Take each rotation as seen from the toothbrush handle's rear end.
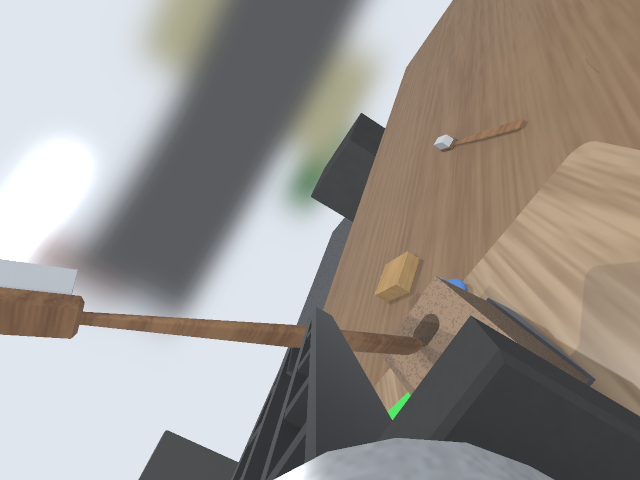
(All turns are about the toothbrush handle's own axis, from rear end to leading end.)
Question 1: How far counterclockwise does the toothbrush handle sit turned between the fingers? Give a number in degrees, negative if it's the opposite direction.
-16

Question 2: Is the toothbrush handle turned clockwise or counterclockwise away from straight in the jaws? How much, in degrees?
clockwise, 16°
